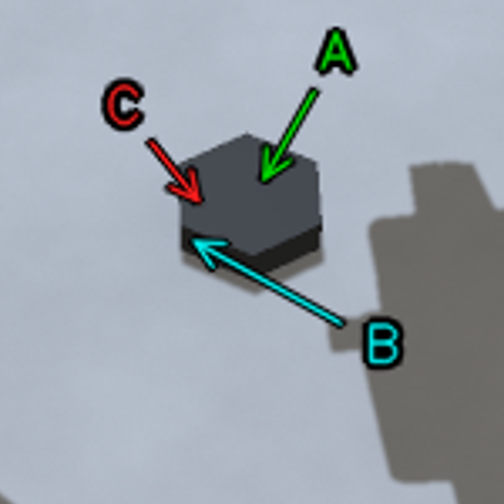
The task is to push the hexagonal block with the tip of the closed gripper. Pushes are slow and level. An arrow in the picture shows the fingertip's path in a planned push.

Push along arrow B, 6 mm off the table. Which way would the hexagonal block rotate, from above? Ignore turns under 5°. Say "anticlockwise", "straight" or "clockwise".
clockwise
